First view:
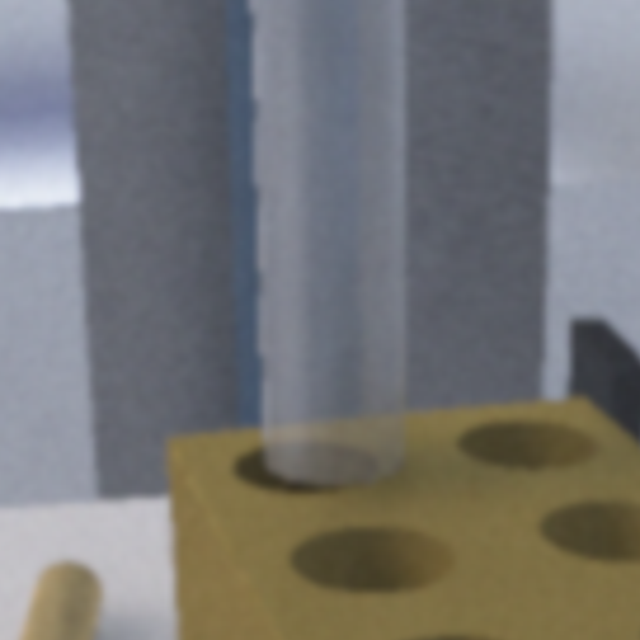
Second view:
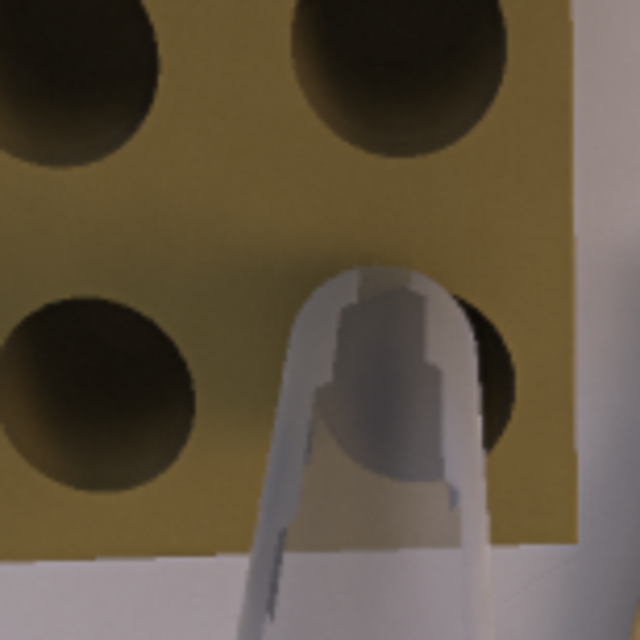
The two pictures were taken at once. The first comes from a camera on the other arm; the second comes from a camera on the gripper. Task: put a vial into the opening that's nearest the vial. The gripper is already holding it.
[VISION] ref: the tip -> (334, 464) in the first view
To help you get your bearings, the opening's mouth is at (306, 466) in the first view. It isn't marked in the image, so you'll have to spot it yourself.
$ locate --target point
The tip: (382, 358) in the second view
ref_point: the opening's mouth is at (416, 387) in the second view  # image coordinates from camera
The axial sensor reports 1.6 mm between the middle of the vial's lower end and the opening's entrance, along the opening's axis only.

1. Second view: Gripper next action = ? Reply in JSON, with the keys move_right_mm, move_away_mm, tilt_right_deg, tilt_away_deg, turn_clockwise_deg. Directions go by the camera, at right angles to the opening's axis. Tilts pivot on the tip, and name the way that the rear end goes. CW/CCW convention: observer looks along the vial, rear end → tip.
{"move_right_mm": 4.4, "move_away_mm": 4.1, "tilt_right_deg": 0, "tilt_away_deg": 0, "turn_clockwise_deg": 0}
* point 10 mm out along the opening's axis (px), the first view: (305, 412)
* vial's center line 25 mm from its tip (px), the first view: (333, 326)
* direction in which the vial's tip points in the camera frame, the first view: [0.02, 0.87, 0.49]
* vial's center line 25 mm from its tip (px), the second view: (379, 422)
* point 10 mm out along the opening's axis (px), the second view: (415, 412)
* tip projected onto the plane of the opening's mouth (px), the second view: (383, 354)
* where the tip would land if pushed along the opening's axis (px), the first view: (334, 472)
